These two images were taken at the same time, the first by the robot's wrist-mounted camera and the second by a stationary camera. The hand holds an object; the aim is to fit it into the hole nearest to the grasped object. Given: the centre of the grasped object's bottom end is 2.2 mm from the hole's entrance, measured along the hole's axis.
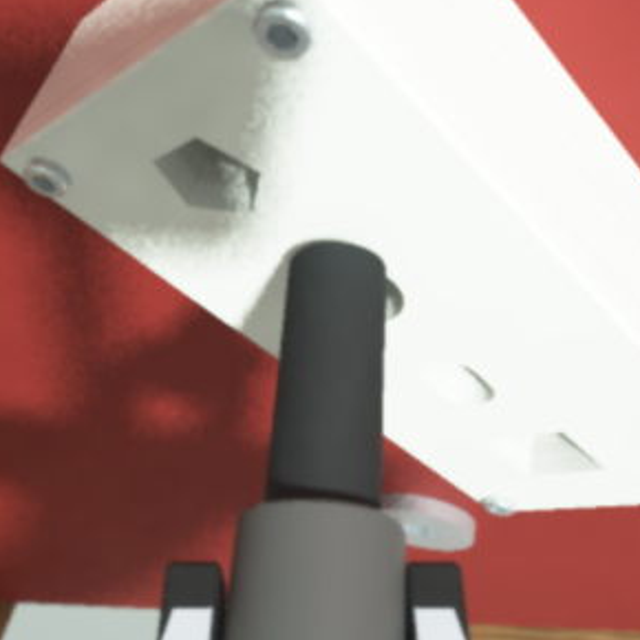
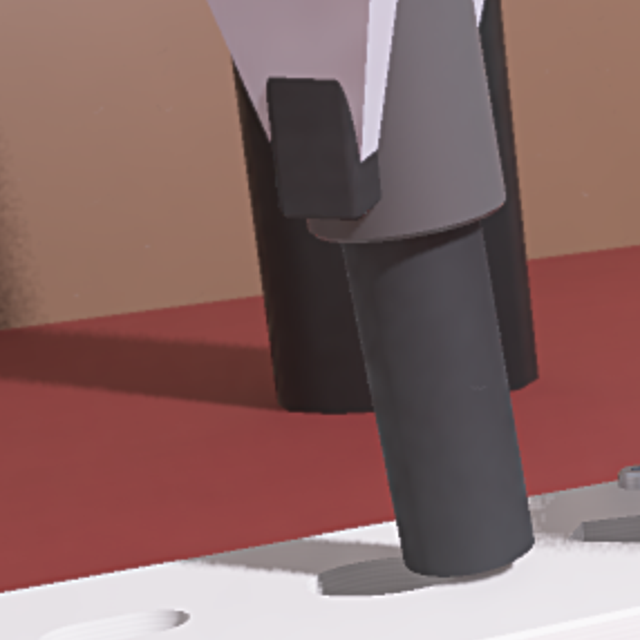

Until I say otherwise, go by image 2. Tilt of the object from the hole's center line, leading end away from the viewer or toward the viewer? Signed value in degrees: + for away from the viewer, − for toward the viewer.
9
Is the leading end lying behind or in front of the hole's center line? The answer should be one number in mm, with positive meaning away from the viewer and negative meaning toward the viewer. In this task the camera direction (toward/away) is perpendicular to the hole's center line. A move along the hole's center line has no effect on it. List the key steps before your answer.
Image 2: leading end at [469, 550], hole at [386, 575]
Image 1: leading end at [338, 270], hole at [348, 293]
Let g be the gap along the axis, d the offset away from image 2's camera, and s the offset to the right in image 2
s ≈ 8.7 mm
In image 2 it looks 1.6 mm out along the axis: 0.97 g + 0.22 d = 1.6
In image 1 it looks -2.2 mm across the axis (right is positive): -0.87 d - 0.49 s = -2.2
Solving: g = 2.2 mm, d = -2.4 mm
Answer: -2.4
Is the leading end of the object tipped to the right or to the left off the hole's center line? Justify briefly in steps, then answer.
Leading end at [469, 550]
30 mm back along its center line: [417, 266]
If it were straight, that would be at [436, 257]
The difference has a component of 20.4 px to the left
At about 10.26 px/mm, that's 20.4 / 10.26 = 2.0 mm
Its back end leans asin(2.0 / 30) = 4° that way, so its leading end points to the right
Answer: Right
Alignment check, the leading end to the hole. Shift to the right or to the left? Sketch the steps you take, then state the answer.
Leading end at [469, 550], hole at [386, 575]
Gap along the axis ≈ 2.2 mm
Pushed straight in, it lands at [471, 570]
Its miss has a component of 84.8 px to the right
Scale that way ≈ 9.79 px/mm
Offset = 84.8 / 9.79 = 8.7 mm
Answer: Left
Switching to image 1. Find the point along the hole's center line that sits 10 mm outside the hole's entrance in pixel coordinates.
[333, 352]
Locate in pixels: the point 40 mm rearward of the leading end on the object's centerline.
[318, 571]
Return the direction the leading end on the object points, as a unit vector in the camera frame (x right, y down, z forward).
[0.07, -0.83, 0.55]
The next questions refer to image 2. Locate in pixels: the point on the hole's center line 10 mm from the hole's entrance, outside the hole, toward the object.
[375, 481]
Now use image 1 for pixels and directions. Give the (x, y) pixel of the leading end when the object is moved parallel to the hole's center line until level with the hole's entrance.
[341, 257]
